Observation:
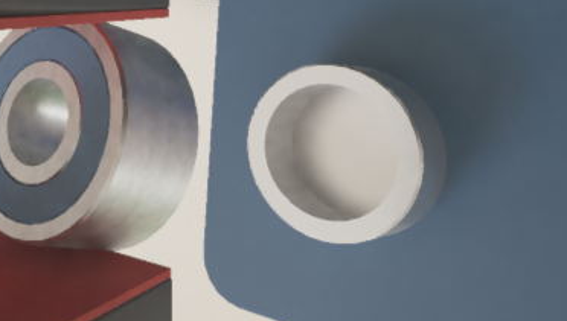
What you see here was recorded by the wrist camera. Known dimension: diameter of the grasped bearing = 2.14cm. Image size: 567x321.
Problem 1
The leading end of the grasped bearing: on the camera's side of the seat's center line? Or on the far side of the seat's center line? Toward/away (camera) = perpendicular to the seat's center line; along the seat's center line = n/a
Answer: camera's side
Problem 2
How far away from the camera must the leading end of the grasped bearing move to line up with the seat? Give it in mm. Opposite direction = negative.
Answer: 7.1
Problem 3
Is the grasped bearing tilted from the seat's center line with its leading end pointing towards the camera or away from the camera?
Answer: towards
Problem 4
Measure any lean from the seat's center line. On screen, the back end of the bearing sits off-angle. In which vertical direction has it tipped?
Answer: Up
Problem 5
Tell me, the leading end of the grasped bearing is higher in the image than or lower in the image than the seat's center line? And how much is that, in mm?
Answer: higher, 2.8 mm
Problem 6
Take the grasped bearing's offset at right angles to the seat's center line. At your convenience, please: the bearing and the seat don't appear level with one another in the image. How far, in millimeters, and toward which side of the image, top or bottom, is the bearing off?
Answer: Toward the top, 2.8 mm
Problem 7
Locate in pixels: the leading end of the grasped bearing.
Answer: (108, 137)
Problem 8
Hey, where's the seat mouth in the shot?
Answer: (327, 151)
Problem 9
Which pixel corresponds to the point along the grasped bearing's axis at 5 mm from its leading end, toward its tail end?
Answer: (73, 129)
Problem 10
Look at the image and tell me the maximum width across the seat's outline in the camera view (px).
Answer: 143 px
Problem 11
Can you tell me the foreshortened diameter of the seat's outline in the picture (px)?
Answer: 128 px
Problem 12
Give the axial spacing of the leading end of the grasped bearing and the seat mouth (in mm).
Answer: 63.6 mm
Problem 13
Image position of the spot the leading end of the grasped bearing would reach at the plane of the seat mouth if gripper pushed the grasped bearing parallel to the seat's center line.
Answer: (368, 131)
